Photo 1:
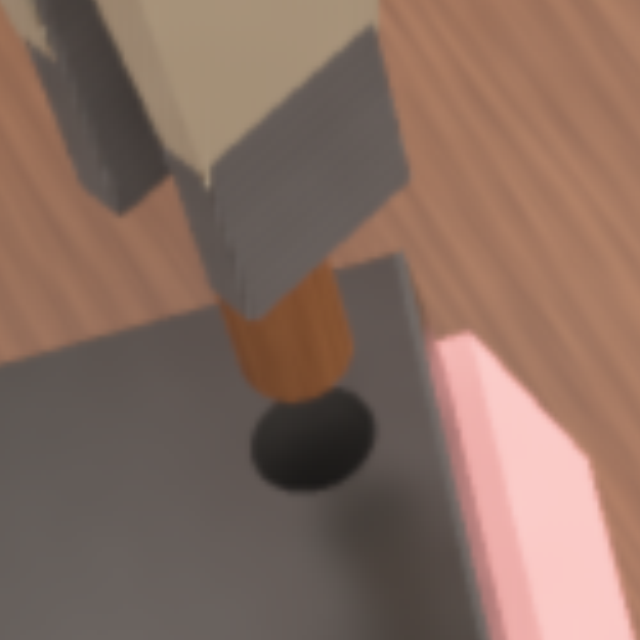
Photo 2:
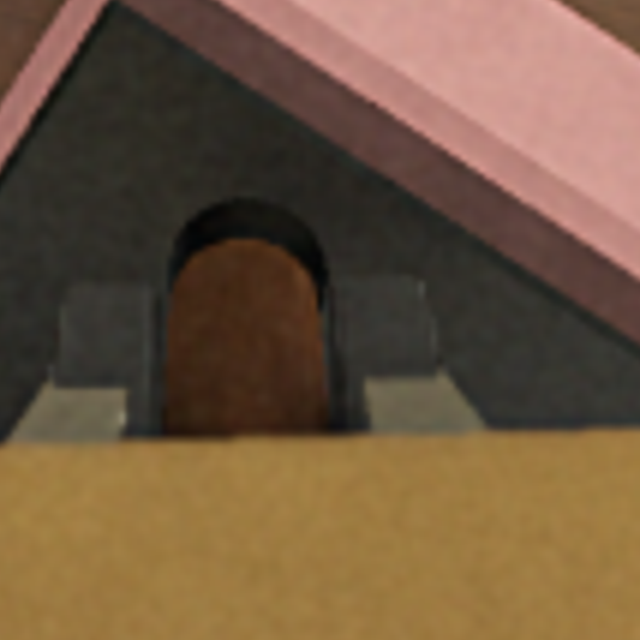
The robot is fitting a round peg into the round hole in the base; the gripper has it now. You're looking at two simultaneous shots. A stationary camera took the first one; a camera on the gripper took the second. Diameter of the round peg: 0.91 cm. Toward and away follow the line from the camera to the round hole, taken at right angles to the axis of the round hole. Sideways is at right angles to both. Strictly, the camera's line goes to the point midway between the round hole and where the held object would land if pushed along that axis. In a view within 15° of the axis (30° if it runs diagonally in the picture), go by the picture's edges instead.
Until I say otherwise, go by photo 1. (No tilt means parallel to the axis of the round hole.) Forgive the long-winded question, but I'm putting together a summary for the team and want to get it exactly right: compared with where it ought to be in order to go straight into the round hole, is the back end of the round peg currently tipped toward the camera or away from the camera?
Toward
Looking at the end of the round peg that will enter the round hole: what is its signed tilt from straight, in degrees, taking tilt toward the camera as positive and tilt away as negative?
-6°
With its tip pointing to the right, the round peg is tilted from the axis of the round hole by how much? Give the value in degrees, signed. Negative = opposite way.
-3
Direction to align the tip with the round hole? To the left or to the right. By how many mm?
1.4 mm left
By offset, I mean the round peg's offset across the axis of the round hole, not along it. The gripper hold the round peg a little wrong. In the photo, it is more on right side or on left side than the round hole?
Right side
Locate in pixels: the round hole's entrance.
(313, 439)
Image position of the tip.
(297, 357)
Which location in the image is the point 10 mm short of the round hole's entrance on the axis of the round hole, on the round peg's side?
(282, 366)
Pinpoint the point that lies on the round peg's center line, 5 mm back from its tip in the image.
(286, 323)
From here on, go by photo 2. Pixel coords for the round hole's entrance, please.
(247, 276)
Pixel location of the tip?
(243, 306)
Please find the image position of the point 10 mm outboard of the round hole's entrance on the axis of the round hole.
(230, 320)
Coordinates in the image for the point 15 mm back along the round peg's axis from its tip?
(245, 380)
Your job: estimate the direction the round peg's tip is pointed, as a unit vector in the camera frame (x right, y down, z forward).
[0.02, -0.28, 0.96]
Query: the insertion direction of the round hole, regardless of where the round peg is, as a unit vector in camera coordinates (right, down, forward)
[0.14, -0.29, 0.95]
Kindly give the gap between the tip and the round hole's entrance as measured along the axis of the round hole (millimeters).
10.7
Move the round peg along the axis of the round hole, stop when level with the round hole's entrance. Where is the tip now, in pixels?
(260, 259)
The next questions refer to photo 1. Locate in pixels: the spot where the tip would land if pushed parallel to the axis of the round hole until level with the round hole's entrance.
(330, 435)
